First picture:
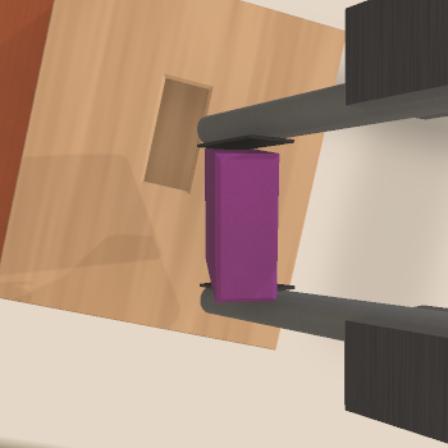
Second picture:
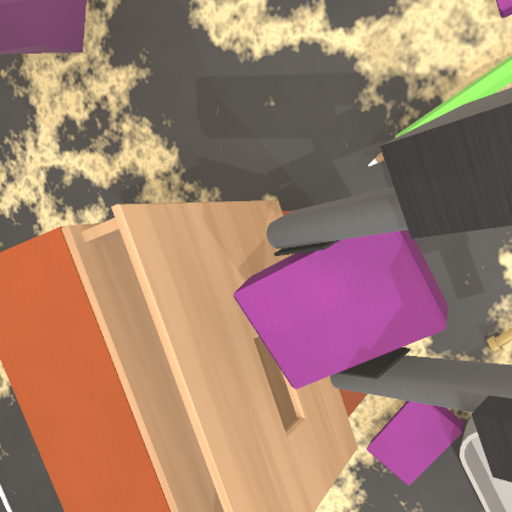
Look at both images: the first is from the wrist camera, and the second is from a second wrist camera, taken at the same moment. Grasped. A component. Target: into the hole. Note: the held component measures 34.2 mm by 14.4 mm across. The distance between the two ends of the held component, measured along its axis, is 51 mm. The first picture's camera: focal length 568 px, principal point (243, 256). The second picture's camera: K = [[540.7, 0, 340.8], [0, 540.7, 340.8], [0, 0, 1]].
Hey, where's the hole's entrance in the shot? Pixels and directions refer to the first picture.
(176, 134)
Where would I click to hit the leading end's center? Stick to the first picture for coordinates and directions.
(228, 203)
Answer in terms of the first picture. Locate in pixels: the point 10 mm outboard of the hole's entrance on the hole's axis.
(177, 130)
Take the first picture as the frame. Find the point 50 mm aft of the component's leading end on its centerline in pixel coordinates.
(246, 229)
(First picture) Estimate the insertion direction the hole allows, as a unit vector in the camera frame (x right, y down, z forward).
[-0.15, -0.07, 0.99]
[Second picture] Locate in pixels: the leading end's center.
(269, 334)
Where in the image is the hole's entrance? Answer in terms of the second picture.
(280, 379)
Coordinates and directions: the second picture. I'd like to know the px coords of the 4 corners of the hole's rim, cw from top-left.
(255, 338), (274, 328), (303, 417), (287, 433)
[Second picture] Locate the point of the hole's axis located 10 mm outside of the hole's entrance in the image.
(305, 374)
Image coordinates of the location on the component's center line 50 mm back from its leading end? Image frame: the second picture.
(418, 265)
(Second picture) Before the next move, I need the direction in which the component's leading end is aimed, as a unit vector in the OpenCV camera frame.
[-0.85, 0.36, 0.38]
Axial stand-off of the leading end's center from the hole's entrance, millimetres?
12.9 mm
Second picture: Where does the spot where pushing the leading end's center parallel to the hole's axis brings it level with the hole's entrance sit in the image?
(234, 343)
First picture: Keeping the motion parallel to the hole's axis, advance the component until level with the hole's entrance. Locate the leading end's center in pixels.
(223, 204)
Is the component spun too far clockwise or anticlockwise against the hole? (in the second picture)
anticlockwise
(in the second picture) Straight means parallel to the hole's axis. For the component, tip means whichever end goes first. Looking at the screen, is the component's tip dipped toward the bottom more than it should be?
Yes
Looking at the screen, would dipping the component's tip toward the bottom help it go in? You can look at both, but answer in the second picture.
No
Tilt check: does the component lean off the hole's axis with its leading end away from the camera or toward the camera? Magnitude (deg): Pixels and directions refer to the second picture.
away, 1°
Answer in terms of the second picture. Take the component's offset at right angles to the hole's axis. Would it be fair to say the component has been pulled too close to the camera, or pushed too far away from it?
pulled
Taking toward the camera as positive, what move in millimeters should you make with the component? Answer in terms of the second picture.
-22.8 mm
